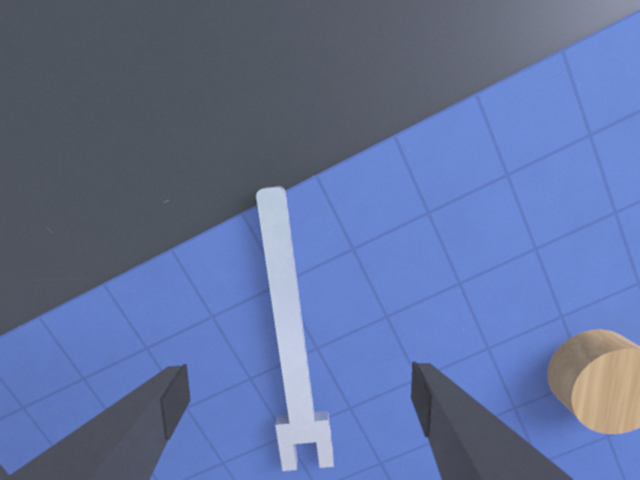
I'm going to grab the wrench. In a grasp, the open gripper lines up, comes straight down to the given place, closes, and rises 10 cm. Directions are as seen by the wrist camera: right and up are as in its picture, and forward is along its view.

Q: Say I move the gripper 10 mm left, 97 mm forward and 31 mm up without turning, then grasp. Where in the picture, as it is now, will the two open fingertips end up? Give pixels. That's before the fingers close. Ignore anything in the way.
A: [229, 272] and [356, 270]

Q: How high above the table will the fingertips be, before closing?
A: 5 mm

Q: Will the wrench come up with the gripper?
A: Yes.
